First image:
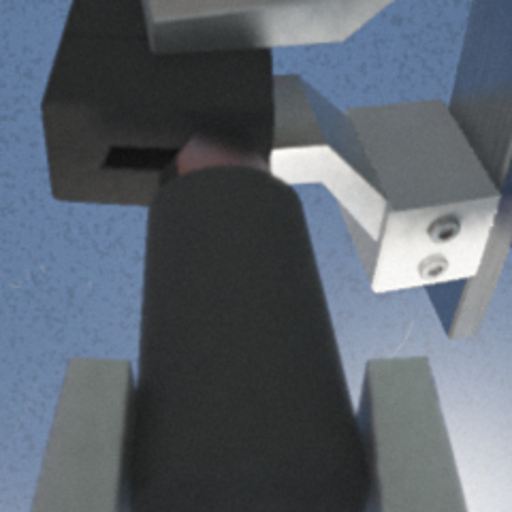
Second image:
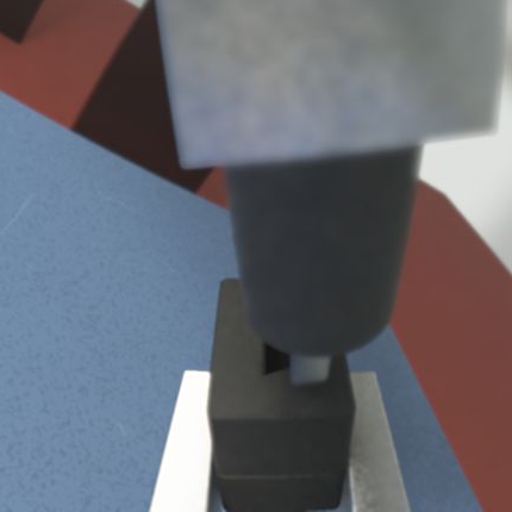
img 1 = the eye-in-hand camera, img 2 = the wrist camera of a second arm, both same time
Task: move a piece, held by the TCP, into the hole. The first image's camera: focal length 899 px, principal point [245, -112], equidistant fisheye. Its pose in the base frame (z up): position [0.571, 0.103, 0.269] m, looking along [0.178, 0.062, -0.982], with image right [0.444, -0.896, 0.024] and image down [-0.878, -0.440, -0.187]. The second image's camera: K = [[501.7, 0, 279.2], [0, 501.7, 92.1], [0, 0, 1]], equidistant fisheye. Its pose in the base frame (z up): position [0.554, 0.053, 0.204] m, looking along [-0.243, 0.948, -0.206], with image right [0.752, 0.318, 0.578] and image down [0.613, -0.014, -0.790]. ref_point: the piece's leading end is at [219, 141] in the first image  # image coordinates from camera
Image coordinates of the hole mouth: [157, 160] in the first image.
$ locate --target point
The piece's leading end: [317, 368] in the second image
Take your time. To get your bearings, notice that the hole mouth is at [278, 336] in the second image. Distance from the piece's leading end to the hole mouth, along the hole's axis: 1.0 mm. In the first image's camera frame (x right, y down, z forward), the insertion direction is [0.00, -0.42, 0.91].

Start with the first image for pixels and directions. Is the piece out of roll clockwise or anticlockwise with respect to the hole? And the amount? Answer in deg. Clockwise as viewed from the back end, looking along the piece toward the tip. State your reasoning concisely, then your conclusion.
Across its tip, its midline runs from [189, 136] to [247, 145]
Matched to the hole, that would run from [189, 141] to [249, 140]
So it's rolled about 14° clockwise
=> 14° clockwise
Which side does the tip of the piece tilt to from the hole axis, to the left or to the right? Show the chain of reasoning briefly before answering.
Tip at [219, 141]
30 mm back along its center line: [240, 378]
If it were straight, that would be at [211, 374]
The difference has a component of 29.9 px to the right
At about 12.25 px/mm, that's 29.9 / 12.25 = 2.4 mm
Its back end leans asin(2.4 / 30) = 5° that way, so its tip points to the left
=> Left
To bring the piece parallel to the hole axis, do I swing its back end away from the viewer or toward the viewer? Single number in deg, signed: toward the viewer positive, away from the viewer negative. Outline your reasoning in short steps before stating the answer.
If it were straight, the piece would be seen about 41° from end-on
It's seen about 42° from end-on
Its back end leans 42 - 41 = 1° away from the viewer, so its tip points toward the viewer
=> 1
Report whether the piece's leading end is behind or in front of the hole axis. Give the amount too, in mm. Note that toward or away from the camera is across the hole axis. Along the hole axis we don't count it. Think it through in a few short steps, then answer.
The first image: tip at [219, 141], hole at [157, 160]
The second image: tip at [317, 368], hole at [278, 336]
Let g be the gap along the axis, d the offset away from the first image's camera, and s the offset to the right in the first image
s ≈ 6.5 mm
In the first image it looks -2.8 mm out along the axis: 0.68 g + 0.74 d - 0.04 s = -2.8
In the second image it looks 4.2 mm across the axis (right is positive): -1.0 d - 0.04 s = 4.2
Solving: g = 1.1 mm, d = -4.5 mm
=> 4.5 mm in front
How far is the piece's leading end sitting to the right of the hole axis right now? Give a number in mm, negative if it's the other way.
6.5
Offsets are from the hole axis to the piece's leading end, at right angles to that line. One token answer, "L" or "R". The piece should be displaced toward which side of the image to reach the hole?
L
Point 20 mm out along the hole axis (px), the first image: [142, 300]
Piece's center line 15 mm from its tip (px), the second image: [320, 267]
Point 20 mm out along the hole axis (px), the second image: [276, 190]
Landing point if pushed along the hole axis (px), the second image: [317, 374]
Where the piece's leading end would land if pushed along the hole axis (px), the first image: [219, 134]
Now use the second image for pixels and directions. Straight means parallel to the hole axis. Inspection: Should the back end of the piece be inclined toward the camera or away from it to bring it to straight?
The back end should be inclined 5° away from the camera.
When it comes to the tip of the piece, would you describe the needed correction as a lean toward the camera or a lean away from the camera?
Toward
